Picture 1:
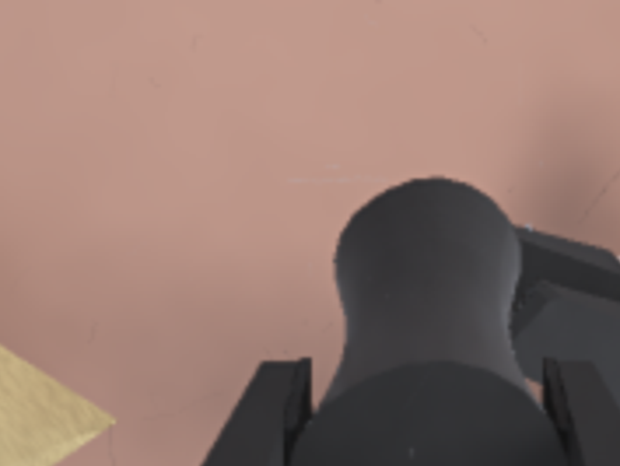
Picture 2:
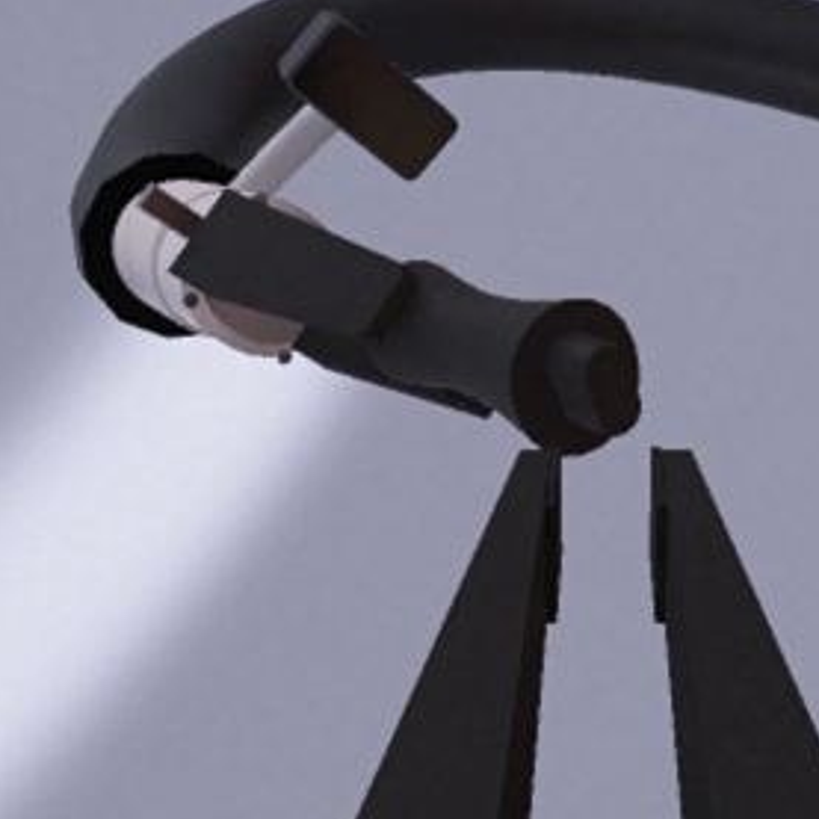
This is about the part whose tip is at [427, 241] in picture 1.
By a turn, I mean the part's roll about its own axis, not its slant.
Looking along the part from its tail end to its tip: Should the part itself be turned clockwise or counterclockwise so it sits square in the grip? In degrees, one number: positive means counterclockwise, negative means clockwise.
-30.4

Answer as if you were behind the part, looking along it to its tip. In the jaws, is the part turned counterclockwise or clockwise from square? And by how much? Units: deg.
counterclockwise, 30.4°

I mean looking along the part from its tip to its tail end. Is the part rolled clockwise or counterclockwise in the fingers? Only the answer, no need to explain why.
clockwise
